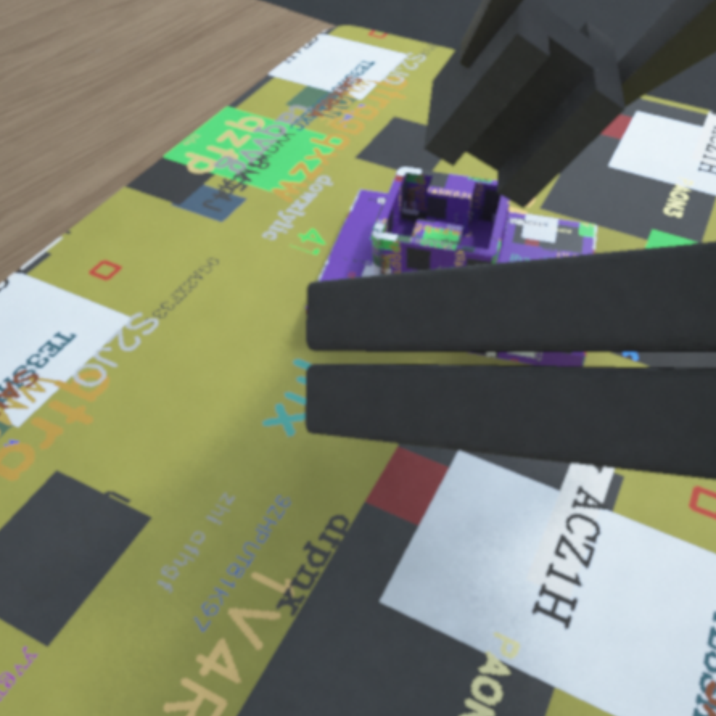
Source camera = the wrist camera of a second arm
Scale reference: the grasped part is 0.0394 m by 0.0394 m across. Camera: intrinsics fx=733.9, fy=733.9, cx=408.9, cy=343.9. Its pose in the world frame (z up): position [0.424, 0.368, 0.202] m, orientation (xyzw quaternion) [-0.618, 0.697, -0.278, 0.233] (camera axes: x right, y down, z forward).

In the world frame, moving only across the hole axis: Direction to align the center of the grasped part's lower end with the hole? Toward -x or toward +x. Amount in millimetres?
+x, 11.3 mm
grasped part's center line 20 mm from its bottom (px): (515, 99)
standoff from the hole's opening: 34.8 mm
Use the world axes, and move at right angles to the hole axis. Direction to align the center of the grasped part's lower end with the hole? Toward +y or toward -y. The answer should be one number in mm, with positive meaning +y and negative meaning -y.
7.2
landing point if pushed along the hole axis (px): (468, 225)
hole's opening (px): (444, 208)
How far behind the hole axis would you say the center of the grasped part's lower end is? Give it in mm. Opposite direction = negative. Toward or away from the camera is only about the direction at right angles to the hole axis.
-9.4
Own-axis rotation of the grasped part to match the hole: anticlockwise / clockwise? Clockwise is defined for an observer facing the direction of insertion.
clockwise
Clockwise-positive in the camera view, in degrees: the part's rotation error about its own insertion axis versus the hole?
-9°
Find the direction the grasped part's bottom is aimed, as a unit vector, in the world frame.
[0.15, 0.51, -0.85]
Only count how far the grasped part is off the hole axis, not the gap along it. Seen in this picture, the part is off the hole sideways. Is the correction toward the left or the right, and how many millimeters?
Toward the left, 9.5 mm
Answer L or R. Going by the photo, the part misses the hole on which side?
R
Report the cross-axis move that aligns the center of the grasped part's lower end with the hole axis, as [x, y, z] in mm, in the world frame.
[11.3, 7.2, 0.0]
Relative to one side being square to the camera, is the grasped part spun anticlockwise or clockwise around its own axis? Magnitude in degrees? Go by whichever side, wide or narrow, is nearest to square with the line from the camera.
anticlockwise, 21 deg
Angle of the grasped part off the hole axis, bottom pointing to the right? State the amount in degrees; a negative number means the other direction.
-32
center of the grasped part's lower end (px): (477, 143)
